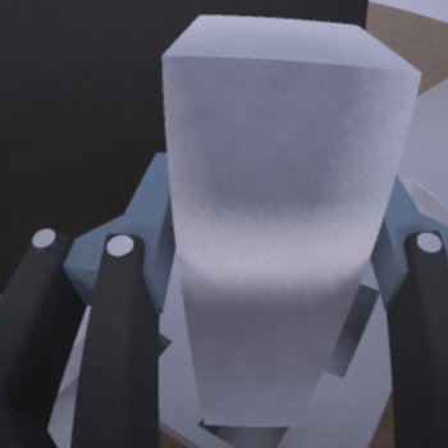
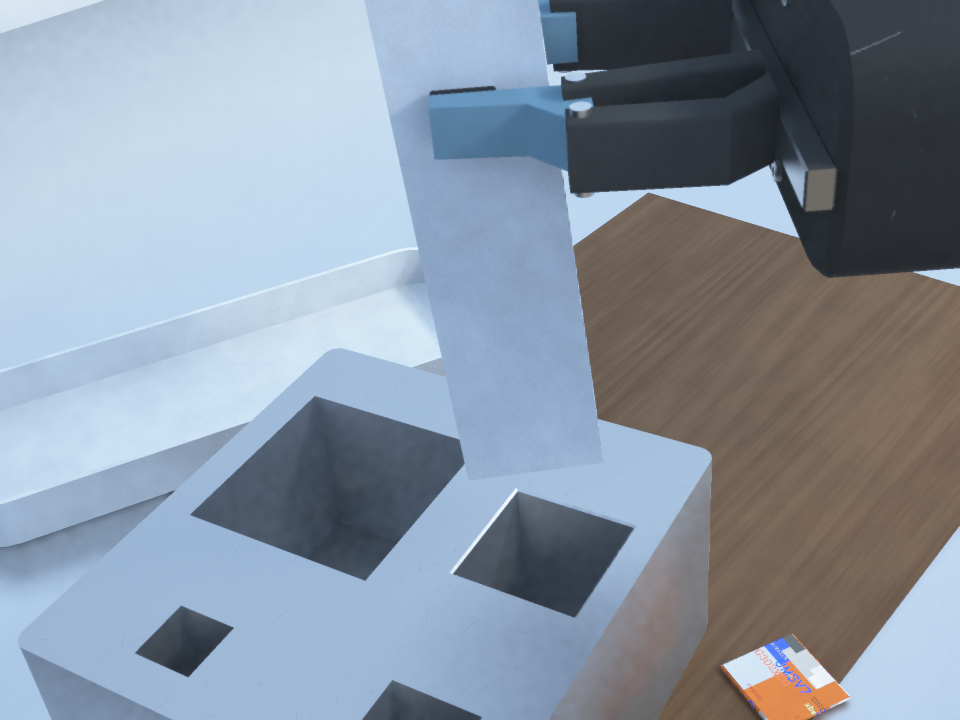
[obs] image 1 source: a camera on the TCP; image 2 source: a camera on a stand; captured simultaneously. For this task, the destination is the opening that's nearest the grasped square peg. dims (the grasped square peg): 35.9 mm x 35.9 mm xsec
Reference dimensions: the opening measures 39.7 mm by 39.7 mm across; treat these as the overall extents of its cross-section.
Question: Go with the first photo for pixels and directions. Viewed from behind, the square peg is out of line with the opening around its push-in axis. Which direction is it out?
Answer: Counterclockwise
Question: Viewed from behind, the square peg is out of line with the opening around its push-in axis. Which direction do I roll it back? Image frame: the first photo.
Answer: Clockwise
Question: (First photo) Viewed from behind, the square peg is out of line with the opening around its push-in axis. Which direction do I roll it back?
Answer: Clockwise
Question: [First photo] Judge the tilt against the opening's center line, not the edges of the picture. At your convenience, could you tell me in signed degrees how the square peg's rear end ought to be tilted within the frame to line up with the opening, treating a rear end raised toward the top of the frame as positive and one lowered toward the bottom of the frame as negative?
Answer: -5°
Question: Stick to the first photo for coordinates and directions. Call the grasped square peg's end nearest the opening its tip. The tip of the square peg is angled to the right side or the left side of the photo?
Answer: It is angled to the left side.
